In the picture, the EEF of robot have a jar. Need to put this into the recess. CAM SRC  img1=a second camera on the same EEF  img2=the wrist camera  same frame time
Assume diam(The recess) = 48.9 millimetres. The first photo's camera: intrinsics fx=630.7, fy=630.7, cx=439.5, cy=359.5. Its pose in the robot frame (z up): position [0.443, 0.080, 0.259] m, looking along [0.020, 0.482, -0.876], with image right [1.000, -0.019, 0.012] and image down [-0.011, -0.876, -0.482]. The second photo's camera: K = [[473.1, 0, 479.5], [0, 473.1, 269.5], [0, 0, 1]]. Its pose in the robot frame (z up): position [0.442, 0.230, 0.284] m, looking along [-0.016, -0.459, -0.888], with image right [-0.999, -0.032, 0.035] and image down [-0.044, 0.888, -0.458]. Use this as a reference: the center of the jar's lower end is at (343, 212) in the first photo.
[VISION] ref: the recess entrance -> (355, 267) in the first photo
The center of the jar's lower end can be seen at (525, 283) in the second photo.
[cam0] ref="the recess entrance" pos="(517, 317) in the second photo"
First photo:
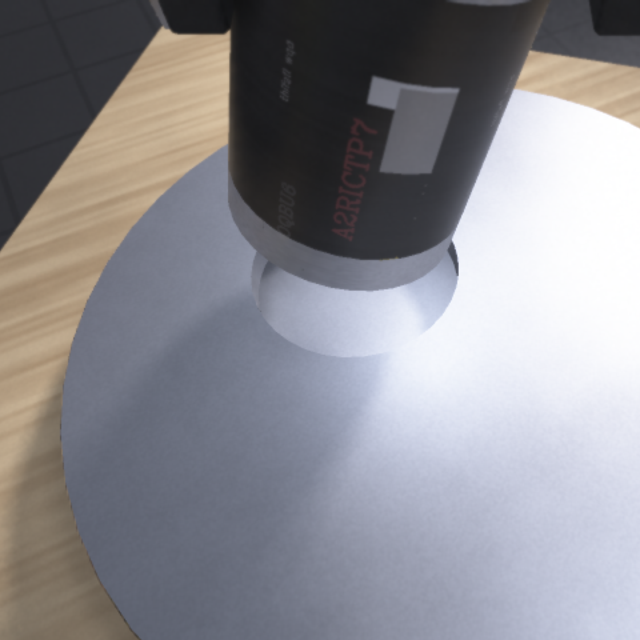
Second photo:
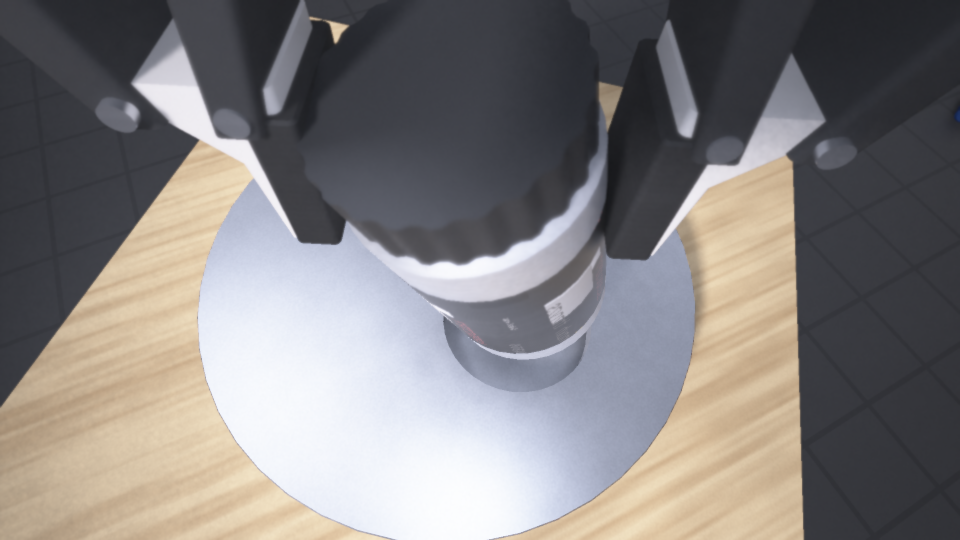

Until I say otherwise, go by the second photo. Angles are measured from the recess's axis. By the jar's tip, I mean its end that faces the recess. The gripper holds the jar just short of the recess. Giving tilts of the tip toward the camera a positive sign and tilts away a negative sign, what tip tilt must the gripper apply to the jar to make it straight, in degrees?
+10°
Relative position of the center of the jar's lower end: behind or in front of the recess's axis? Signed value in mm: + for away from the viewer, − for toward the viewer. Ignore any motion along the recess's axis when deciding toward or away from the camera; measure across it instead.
2.3
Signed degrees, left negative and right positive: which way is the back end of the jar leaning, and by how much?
-13°
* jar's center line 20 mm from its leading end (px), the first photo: (361, 129)
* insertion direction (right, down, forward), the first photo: [-0.01, 0.48, 0.88]
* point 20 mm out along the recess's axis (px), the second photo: (524, 292)
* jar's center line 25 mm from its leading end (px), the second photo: (510, 249)
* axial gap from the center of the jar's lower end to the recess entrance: 21.4 mm
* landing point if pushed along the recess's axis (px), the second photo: (517, 311)
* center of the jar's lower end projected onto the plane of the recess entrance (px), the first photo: (354, 274)
